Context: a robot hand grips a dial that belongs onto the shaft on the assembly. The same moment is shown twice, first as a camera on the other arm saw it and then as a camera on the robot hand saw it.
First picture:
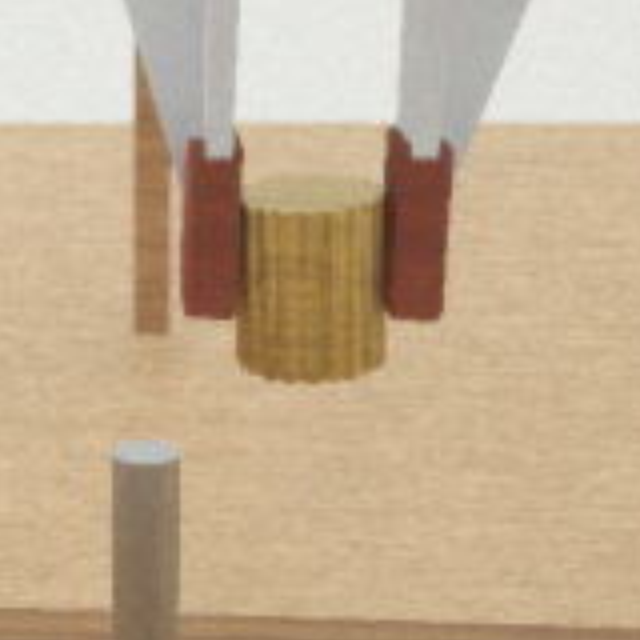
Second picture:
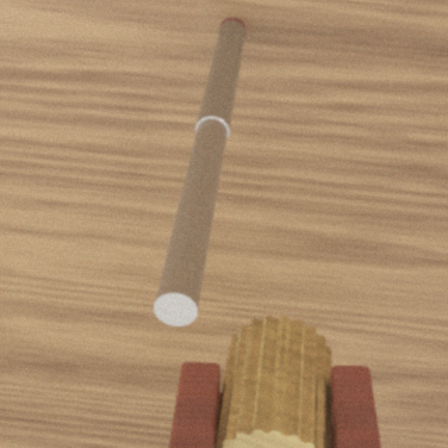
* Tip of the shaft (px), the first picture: [146, 452]
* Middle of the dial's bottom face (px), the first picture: [311, 359]
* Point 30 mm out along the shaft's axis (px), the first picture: [146, 222]
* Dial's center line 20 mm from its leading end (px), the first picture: [309, 204]
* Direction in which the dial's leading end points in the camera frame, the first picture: [0.07, 0.93, 0.37]
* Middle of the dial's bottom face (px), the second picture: [280, 353]
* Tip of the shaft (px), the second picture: [175, 309]
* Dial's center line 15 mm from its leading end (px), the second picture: [274, 432]
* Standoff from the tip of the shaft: 11 mm
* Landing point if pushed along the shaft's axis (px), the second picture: [281, 305]
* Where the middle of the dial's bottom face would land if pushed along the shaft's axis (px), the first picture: [308, 444]
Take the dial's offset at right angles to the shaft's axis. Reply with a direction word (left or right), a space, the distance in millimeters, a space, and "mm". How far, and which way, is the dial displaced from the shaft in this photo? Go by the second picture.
right 20 mm
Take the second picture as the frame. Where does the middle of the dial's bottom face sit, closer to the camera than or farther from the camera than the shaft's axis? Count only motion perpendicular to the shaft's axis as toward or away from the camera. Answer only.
Closer
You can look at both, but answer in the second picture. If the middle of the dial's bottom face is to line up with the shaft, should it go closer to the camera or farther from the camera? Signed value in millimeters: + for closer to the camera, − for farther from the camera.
-4
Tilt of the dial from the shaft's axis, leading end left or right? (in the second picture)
Right
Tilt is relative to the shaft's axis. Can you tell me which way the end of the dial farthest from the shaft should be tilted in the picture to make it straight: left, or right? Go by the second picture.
Right
